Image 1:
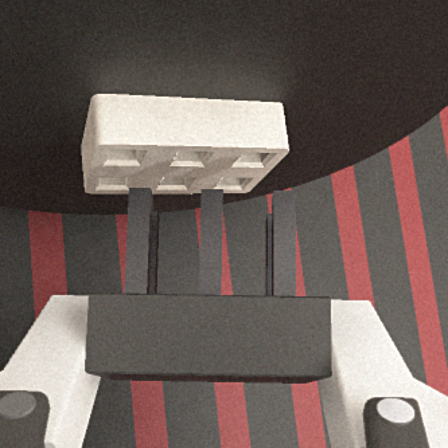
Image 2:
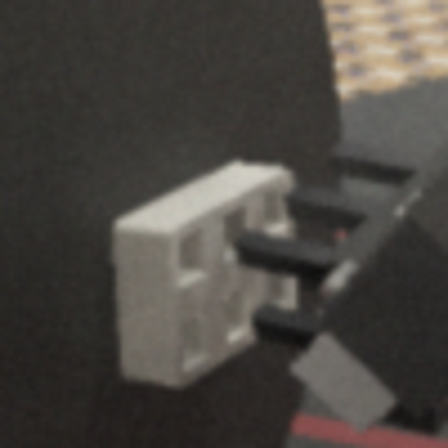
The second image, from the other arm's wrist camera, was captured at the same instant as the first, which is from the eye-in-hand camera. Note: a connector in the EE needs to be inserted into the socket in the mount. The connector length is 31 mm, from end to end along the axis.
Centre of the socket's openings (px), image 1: [183, 172]
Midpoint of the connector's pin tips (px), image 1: [212, 204]
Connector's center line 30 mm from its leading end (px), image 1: [209, 373]
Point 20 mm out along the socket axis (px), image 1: [194, 275]
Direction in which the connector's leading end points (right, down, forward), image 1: [0.02, -0.99, 0.16]
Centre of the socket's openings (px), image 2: [237, 274]
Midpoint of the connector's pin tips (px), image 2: [299, 237]
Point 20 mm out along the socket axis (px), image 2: [365, 293]
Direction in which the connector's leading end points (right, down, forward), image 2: [-0.78, -0.30, 0.54]
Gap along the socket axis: 8 mm
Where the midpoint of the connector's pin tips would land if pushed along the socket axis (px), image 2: [246, 230]
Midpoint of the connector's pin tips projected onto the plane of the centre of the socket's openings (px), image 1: [207, 160]
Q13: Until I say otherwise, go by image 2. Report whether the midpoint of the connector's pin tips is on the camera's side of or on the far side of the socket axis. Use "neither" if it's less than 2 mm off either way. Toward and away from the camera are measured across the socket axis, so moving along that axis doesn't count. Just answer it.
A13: neither
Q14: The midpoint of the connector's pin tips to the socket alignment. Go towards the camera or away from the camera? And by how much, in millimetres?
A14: Towards, 1 mm
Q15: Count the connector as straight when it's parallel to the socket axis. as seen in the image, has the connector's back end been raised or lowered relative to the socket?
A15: it's been lowered.
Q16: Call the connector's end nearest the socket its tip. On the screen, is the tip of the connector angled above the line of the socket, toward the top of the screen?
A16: Yes
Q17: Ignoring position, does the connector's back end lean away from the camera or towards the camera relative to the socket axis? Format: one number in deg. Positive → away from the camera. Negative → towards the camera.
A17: -7
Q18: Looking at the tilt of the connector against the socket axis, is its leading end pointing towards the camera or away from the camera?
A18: Away
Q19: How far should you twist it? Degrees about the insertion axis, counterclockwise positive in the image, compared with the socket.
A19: -18
